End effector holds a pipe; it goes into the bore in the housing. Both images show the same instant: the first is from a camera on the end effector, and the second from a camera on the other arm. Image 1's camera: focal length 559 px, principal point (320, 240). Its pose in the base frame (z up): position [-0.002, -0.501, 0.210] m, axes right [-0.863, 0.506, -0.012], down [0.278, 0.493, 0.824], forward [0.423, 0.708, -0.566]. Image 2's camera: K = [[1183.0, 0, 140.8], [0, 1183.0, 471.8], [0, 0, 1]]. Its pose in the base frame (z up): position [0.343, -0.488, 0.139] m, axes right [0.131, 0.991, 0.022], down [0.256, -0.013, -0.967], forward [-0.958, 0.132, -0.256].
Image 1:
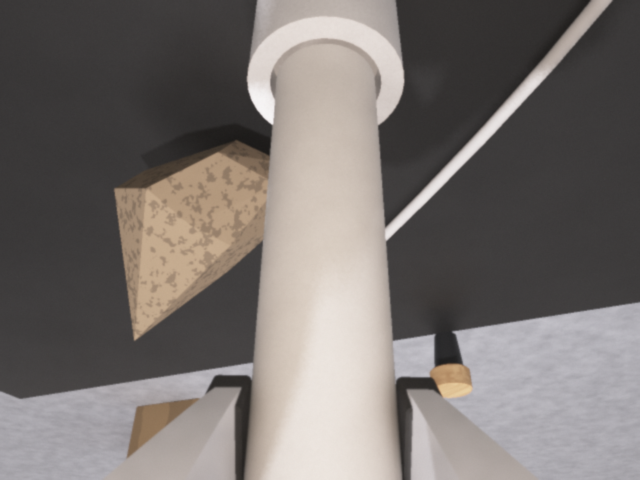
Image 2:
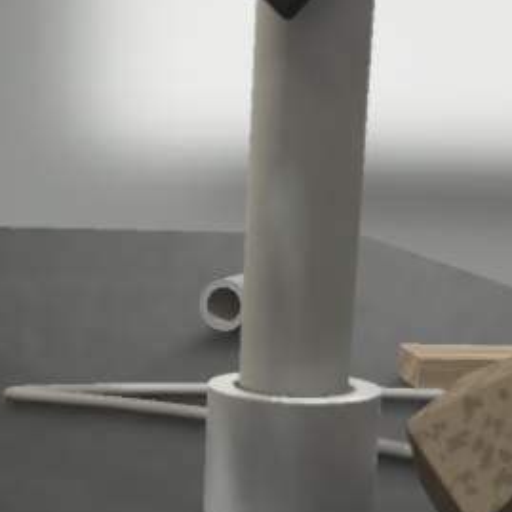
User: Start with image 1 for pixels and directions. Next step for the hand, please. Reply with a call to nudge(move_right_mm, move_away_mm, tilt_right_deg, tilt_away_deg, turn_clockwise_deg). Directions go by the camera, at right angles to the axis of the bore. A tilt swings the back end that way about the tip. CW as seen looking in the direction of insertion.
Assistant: nudge(0.0, 0.2, 0, 0, 0)
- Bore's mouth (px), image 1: (325, 86)
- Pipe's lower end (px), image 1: (325, 85)
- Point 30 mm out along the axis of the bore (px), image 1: (324, 164)
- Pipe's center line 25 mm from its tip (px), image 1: (325, 150)
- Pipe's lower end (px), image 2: (293, 385)
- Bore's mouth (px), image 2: (294, 385)
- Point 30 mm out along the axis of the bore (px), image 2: (300, 267)
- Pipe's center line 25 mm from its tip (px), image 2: (298, 287)
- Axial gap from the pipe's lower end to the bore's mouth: 0.2 mm
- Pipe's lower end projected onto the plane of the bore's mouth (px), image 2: (293, 385)
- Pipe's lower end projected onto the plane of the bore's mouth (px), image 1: (325, 85)
